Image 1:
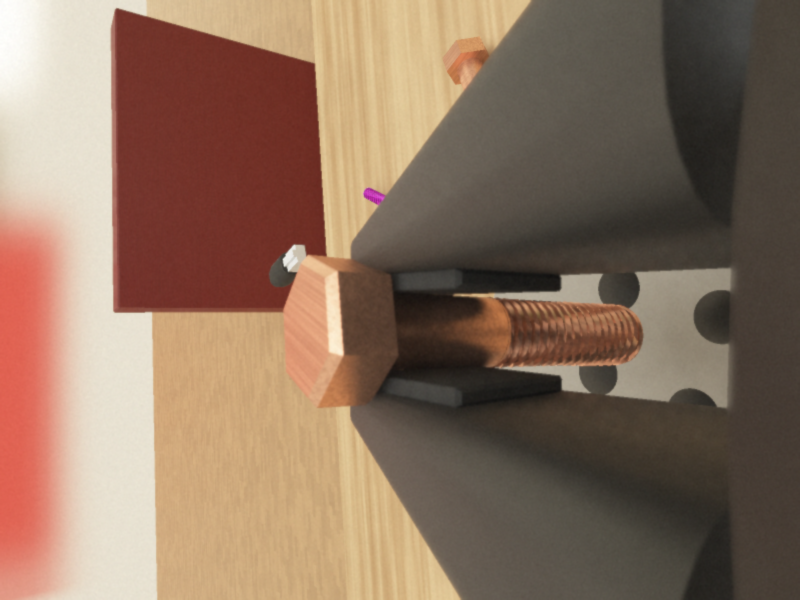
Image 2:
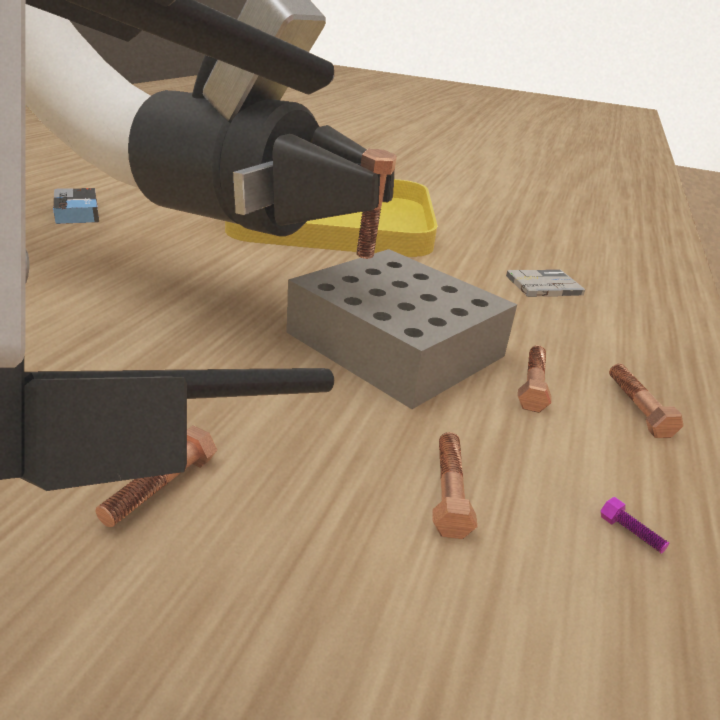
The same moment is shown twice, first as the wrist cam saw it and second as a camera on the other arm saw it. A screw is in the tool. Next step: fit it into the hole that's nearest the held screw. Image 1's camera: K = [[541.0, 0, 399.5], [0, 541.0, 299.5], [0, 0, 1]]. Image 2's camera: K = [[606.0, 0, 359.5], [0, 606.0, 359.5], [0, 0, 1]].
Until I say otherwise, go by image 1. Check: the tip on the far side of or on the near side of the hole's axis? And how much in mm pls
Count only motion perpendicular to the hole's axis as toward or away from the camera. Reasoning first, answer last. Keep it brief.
Image 1: tip at (618, 334), hole at (720, 317)
Image 2: tip at (364, 254), hole at (353, 301)
Let g be the gap along the axis, d the offset away from image 1's camera, and s the offset downward in image 1
s ≈ 2.5 mm
In image 1 it looks 14.7 mm out along the axis: 0.42 g + 0.91 d - 0.02 s = 14.7
In image 2 it looks 25.4 mm out along the axis: 0.9 g - 0.18 d + 0.4 s = 25.4
Solving: g = 27.8 mm, d = 3.4 mm
So: 3.4 mm to the far side
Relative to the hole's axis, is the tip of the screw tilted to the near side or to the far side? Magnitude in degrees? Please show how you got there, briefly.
If it were straight, the screw would be seen about 34° from end-on
It's seen about 37° from end-on
Its back end leans 37 - 34 = 3° to the far side, so its tip points to the near side
So: 3° to the near side
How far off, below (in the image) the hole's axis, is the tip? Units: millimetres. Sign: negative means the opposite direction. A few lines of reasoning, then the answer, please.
Tip at (618, 334), hole at (720, 317)
Gap along the axis ≈ 27.7 mm
Pushed straight in, it lands at (703, 330)
Its miss has a component of 13.3 px toward the bottom of the picture
Scale that way ≈ 5.23 px/mm
Offset = 13.3 / 5.23 = 2.5 mm
So: 2.5
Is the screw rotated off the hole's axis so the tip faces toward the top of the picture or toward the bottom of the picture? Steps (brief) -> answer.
Tip at (618, 334)
50 mm back along its center line: (341, 329)
If it were straight, that would be at (354, 346)
The difference has a component of 17.7 px toward the top of the picture
At about 8.67 px/mm, that's 17.7 / 8.67 = 2.0 mm
Its back end leans asin(2.0 / 50) = 2° that way, so its tip points toward the bottom of the picture
So: down
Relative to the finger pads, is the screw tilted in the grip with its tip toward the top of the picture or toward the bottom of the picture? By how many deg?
2° down
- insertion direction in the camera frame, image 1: [0.82, 0.01, 0.57]
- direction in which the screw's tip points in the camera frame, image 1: [0.86, 0.05, 0.51]
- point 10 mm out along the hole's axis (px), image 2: (354, 284)
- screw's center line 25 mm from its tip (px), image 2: (371, 211)
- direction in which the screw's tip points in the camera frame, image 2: [-0.13, 0.81, 0.57]
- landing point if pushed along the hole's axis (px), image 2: (360, 301)
